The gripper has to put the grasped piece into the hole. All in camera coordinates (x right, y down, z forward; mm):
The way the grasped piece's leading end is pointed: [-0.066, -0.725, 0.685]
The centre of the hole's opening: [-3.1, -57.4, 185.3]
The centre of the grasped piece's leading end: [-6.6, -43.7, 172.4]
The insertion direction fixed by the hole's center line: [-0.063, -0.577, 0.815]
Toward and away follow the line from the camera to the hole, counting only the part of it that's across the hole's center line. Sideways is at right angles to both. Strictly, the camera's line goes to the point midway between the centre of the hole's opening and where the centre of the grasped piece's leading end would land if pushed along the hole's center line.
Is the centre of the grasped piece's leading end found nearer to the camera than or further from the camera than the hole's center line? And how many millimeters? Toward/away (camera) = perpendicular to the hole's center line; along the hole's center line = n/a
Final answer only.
further, 3 mm
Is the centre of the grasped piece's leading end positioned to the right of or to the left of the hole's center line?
left
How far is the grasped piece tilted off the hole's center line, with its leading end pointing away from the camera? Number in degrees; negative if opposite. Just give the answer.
-11
